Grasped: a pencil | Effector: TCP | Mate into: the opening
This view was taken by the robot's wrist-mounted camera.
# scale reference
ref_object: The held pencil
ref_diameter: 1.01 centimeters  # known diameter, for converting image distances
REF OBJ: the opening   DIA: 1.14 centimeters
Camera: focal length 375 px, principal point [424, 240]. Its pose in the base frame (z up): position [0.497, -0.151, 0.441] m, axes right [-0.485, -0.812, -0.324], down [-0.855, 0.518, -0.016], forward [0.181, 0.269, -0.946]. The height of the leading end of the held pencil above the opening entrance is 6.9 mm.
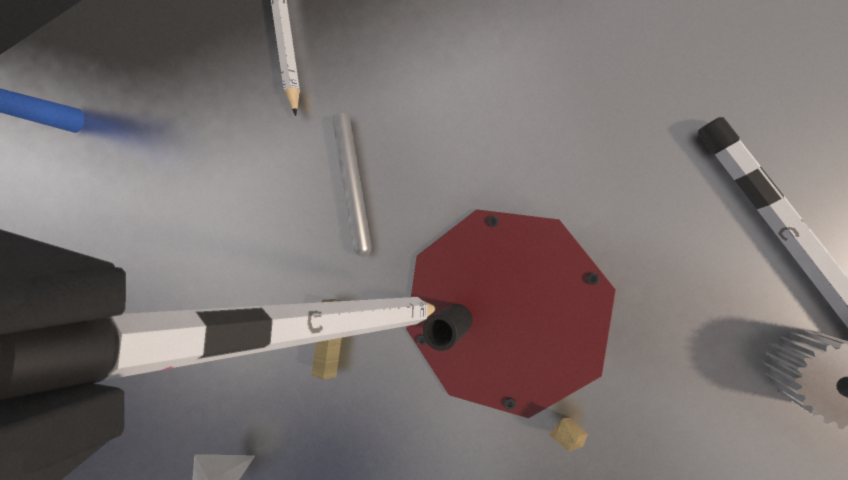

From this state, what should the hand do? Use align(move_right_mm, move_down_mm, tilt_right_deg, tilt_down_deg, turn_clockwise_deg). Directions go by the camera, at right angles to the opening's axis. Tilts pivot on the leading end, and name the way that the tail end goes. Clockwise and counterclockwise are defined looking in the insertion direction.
align(-0.4, 11.6, 11, 5, 0)
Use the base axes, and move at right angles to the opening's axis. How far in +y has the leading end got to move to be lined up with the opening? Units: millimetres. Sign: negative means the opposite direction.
6.3
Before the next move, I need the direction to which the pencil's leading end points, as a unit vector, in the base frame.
[-0.17, -0.12, -0.98]
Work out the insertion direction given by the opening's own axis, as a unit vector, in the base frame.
[0.00, 0.00, -1.00]
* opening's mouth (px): [439, 332]
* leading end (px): [435, 308]
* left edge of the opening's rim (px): [427, 331]
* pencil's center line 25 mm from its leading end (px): [402, 312]
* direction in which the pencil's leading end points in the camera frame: [0.49, 0.10, 0.86]
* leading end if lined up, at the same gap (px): [434, 336]
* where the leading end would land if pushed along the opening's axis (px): [440, 305]
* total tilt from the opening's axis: 12°
